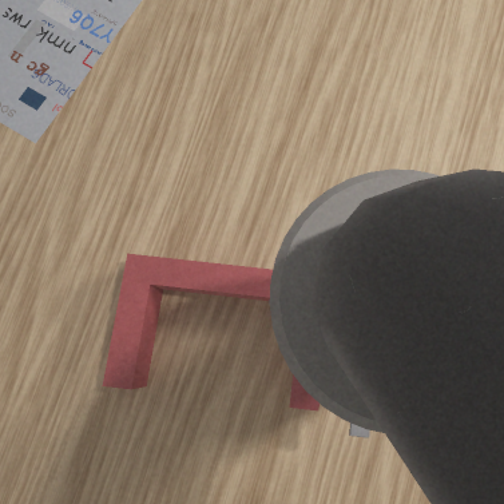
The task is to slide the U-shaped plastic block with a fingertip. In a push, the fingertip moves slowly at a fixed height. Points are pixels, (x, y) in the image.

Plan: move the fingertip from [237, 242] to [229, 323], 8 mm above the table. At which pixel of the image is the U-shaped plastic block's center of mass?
[227, 312]

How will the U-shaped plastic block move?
It slides along with almost no turn.
